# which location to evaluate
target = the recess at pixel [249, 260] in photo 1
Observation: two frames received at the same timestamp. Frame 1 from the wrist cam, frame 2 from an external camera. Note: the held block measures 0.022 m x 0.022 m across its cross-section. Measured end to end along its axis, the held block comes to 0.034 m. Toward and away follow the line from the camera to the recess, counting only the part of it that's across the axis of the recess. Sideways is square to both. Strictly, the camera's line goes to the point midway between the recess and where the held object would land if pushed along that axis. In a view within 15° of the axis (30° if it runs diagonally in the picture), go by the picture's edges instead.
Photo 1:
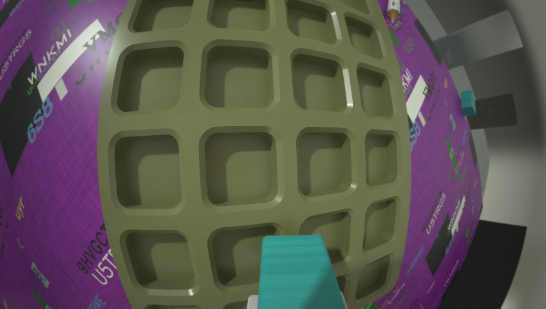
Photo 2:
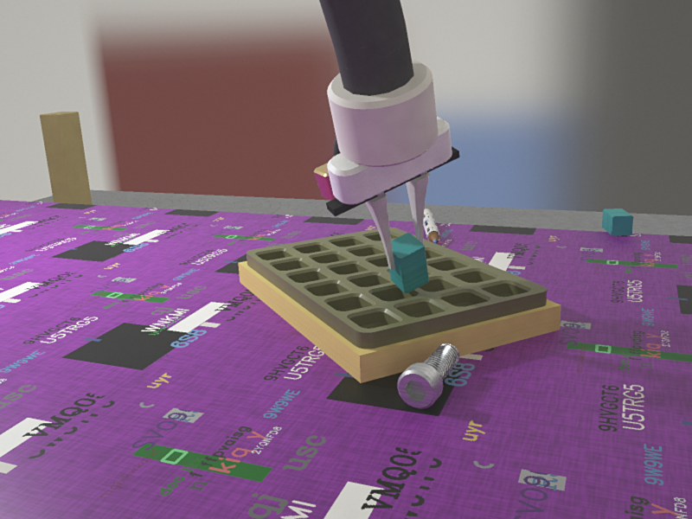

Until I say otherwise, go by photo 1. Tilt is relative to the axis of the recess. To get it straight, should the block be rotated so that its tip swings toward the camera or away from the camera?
Away from the camera
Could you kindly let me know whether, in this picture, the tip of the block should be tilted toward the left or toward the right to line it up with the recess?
The tip should be tilted toward the left.
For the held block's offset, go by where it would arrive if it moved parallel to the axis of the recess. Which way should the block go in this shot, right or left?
It should go left.
